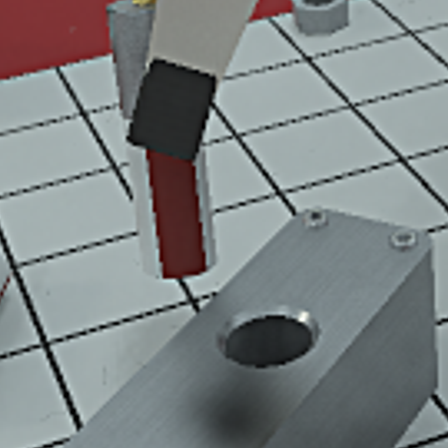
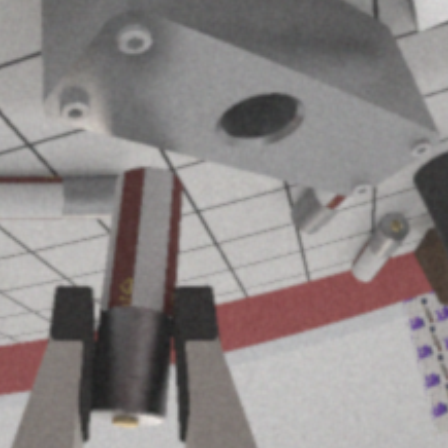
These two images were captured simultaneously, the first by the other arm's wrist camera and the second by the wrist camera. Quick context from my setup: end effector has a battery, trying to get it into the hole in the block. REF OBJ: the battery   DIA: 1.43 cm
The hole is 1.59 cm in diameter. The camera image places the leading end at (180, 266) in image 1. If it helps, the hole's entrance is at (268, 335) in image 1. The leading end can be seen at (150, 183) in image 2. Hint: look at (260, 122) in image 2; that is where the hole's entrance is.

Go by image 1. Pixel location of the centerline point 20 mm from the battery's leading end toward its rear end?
(167, 166)
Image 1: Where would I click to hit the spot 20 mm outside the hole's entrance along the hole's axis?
(255, 242)
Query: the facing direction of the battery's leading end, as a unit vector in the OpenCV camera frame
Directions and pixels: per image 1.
[0.05, 0.90, 0.44]
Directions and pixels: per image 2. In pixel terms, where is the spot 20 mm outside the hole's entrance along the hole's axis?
(285, 210)
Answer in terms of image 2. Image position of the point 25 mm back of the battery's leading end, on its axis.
(139, 292)
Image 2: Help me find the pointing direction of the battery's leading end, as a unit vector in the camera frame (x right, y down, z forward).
[0.10, -0.78, 0.62]
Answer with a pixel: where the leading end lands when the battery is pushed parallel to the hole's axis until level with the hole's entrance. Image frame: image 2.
(148, 175)
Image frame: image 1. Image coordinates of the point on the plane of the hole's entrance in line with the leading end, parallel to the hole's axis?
(181, 274)
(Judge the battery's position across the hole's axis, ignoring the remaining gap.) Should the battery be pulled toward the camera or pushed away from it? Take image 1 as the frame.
pulled
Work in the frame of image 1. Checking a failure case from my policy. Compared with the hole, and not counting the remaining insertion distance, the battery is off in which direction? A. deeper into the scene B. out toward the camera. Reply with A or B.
A
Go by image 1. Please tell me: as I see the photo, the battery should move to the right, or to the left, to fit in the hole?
To the right
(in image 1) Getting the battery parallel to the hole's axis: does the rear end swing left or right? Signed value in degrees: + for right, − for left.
-2
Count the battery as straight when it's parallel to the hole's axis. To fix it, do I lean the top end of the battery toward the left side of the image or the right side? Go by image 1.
Left side
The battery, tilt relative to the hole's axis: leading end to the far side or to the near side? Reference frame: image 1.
near side
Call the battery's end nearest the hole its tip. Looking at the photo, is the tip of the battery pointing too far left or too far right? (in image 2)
It's pointing too far right.
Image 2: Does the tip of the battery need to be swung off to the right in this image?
No.
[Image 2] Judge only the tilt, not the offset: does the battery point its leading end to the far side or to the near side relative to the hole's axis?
far side
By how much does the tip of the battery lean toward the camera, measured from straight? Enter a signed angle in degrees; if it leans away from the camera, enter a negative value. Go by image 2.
-4°
